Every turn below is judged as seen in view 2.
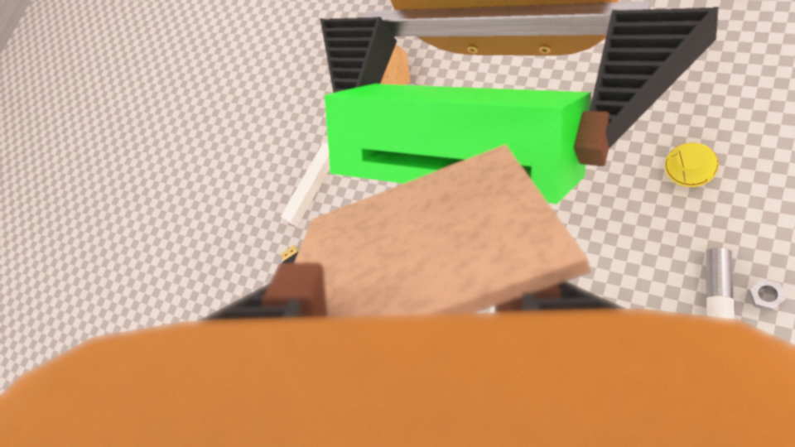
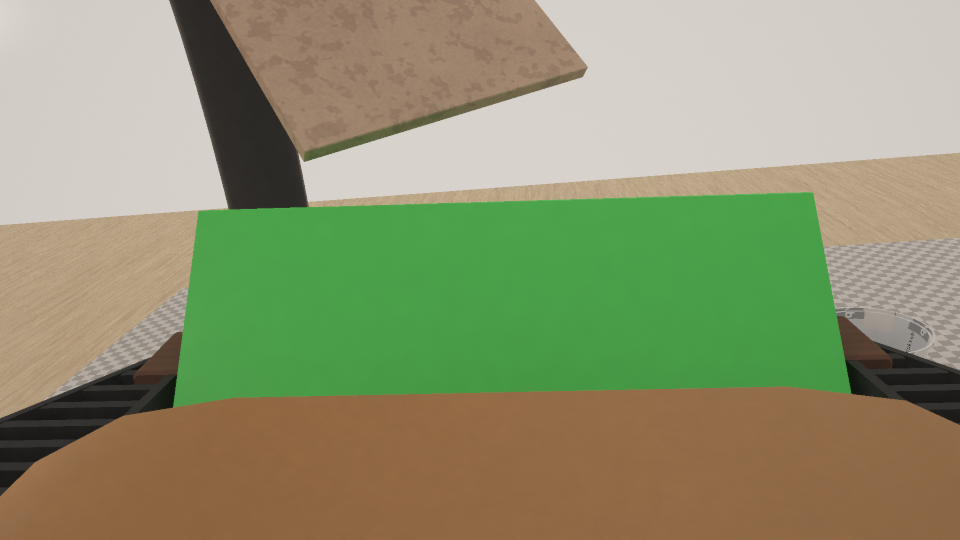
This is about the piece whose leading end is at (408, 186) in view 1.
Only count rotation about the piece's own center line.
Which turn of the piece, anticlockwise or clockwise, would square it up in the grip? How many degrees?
20 deg anticlockwise
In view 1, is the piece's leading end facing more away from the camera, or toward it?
away
